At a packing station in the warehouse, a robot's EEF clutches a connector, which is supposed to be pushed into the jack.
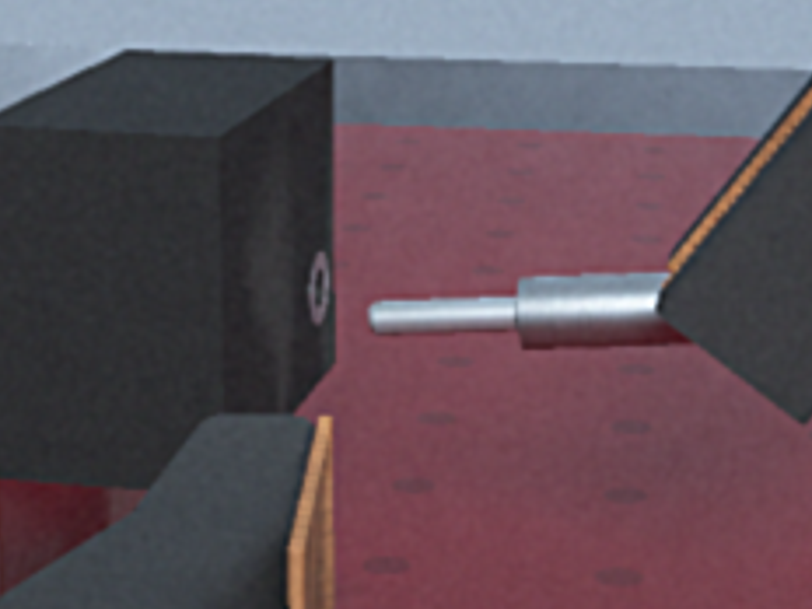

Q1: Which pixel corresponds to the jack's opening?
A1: (319, 288)
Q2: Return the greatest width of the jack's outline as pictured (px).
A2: 40
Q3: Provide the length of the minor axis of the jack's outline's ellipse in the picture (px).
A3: 9
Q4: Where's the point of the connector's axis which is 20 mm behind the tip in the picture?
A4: (539, 313)
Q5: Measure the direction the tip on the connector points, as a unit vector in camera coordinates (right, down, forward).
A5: [-0.98, 0.03, 0.19]
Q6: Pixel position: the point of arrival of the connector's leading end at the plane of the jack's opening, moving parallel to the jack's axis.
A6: (318, 315)
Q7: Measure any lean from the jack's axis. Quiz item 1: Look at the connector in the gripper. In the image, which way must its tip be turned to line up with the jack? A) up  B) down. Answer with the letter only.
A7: A
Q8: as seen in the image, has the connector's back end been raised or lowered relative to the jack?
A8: it's been raised.
